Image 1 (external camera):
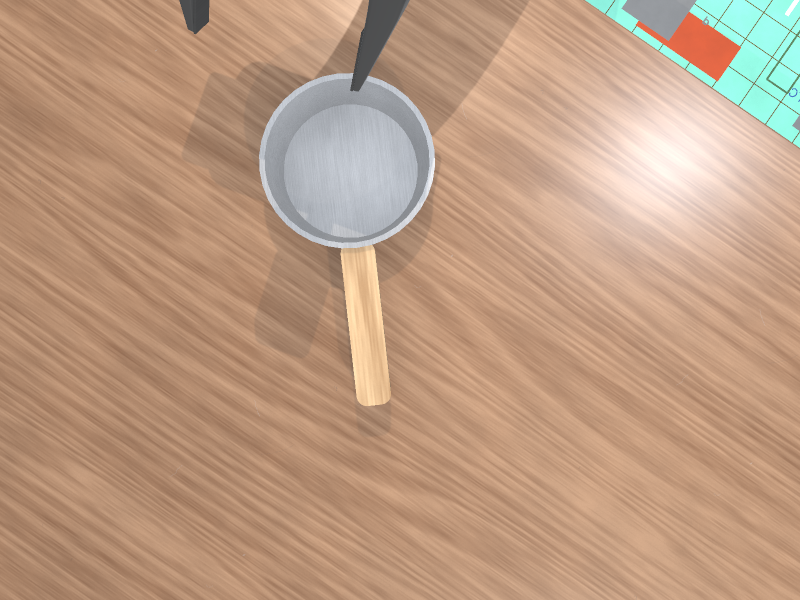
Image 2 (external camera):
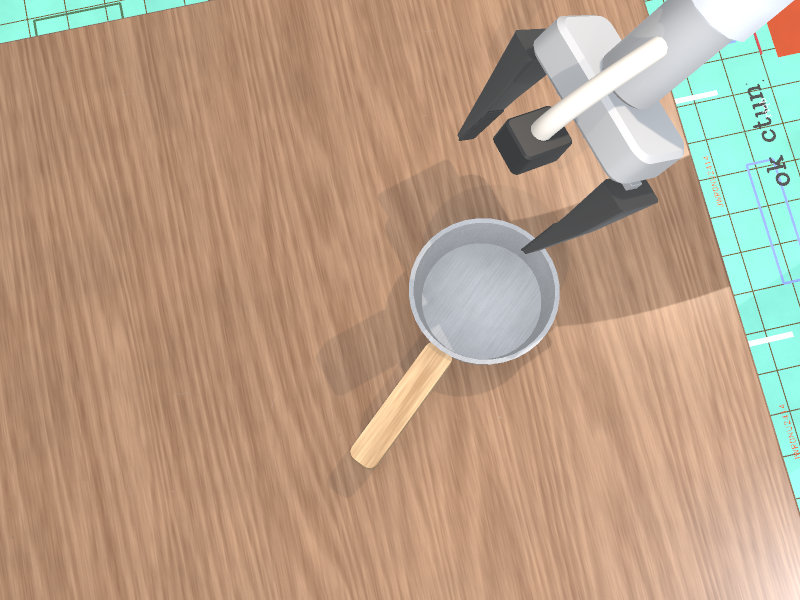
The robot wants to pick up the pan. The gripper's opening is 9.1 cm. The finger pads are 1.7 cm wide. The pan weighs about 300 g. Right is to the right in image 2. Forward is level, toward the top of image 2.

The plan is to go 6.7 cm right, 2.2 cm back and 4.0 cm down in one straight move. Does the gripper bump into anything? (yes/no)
no
